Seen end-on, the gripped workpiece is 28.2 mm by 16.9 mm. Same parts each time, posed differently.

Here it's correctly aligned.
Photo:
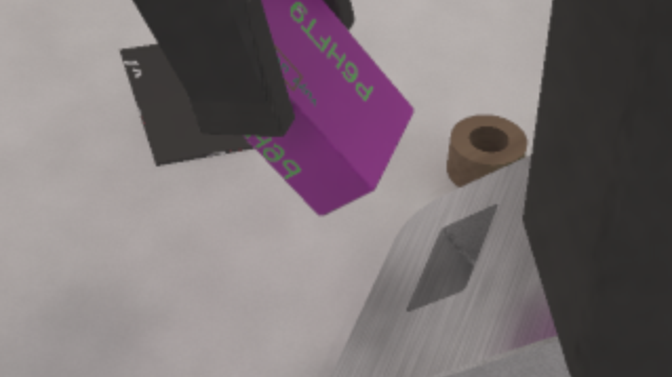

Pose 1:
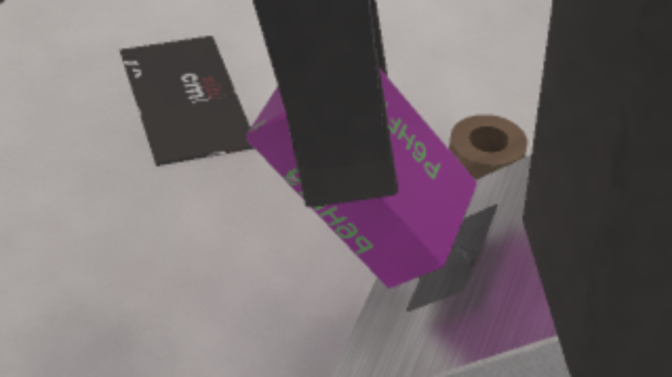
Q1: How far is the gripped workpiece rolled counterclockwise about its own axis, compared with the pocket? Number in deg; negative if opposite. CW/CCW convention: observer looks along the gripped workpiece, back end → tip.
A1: 0
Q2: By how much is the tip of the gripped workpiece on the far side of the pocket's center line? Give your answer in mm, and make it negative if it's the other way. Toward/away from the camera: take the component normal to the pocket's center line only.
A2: 0.1

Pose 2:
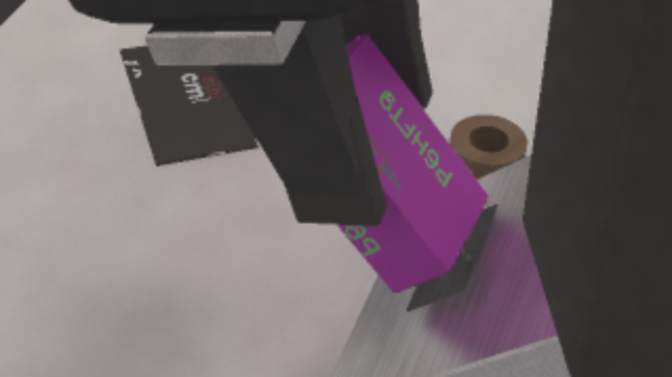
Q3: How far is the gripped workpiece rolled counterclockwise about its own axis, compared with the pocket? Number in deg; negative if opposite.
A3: 0
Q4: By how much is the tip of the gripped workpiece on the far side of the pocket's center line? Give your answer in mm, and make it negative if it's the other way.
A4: 0.2

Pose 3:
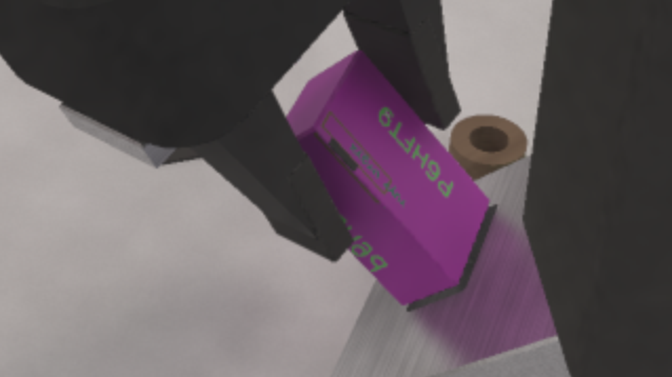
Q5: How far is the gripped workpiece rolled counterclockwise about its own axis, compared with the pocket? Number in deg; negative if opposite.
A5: 0
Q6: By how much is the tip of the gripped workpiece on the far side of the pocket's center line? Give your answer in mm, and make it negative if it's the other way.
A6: 0.2

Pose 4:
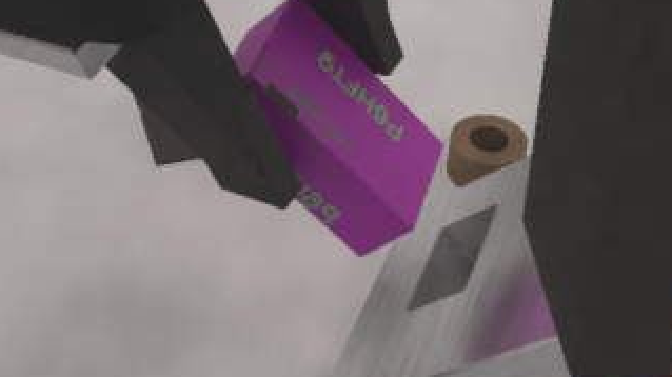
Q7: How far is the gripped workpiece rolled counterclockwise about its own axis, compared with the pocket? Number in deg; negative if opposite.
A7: 2
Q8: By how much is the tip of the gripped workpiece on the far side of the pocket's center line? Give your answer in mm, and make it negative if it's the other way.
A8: -0.2

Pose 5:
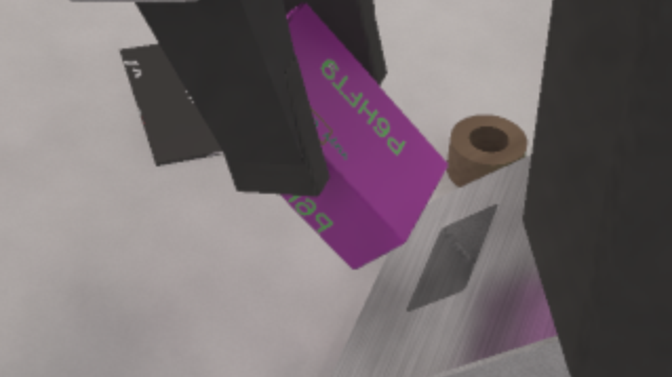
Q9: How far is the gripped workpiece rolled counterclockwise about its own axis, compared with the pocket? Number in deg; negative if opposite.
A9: 0
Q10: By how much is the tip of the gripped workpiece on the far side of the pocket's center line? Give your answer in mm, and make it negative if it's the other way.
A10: -4.7

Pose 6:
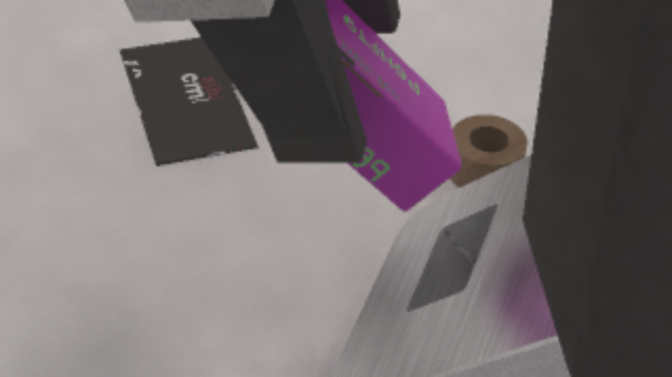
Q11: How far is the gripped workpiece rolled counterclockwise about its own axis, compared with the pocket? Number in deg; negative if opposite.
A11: 22
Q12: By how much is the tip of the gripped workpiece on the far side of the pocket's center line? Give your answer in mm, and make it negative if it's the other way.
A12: 11.1

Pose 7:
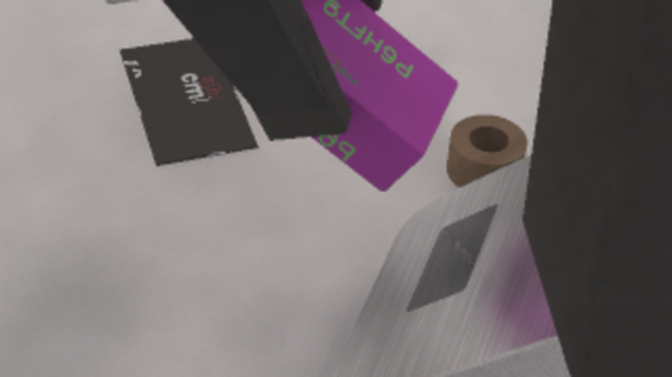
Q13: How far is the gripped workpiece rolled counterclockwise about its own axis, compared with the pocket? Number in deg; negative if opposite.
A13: 0
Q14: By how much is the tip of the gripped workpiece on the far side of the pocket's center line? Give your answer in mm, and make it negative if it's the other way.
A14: 15.9
